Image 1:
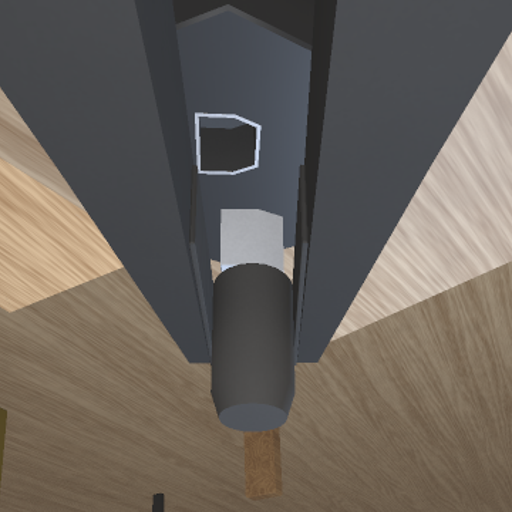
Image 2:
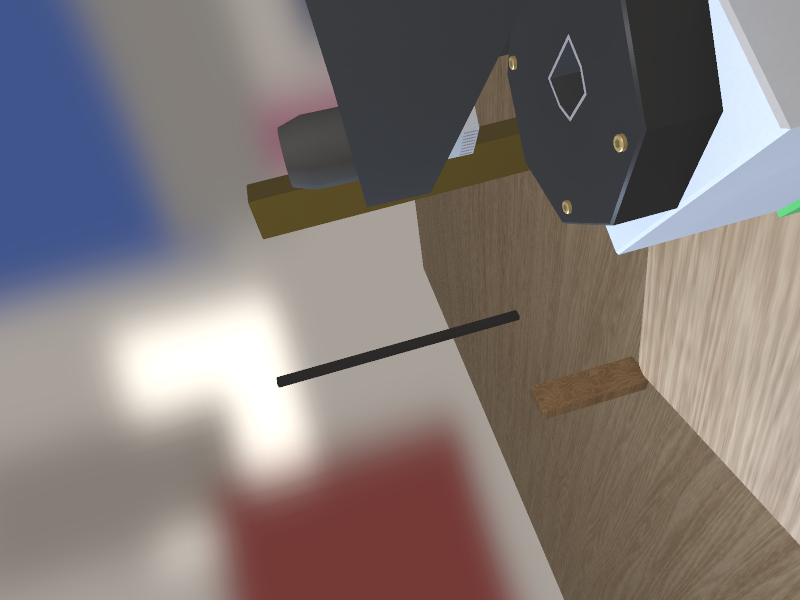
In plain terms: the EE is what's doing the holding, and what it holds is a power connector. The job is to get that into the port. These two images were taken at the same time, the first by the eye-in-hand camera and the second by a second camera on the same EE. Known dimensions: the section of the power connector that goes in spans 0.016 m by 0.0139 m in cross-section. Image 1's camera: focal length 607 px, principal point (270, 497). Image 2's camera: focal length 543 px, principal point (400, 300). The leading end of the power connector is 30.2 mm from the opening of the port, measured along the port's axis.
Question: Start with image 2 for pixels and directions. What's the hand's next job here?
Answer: Turn the power connector 4.2 deg clockwise, as seen from its rear end. Move the power connector 3 mm up in the image and 6 mm away from the camera. Then push it straight in.
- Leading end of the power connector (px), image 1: (252, 233)
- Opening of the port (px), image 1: (227, 145)
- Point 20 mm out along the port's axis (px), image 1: (229, 209)
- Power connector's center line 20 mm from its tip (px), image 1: (252, 306)
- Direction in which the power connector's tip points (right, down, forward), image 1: [-0.01, -0.96, 0.29]
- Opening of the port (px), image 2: (567, 82)
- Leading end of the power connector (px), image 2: (469, 118)
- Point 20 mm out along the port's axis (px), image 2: (497, 100)
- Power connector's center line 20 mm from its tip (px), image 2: (393, 134)
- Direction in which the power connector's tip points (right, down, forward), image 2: [0.97, -0.23, 0.08]
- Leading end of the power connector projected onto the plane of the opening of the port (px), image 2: (579, 90)
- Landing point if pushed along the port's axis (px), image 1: (249, 133)
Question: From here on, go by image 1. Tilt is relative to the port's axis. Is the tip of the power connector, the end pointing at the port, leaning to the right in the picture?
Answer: Yes
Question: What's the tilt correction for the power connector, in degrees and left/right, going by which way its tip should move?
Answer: 1.8° left
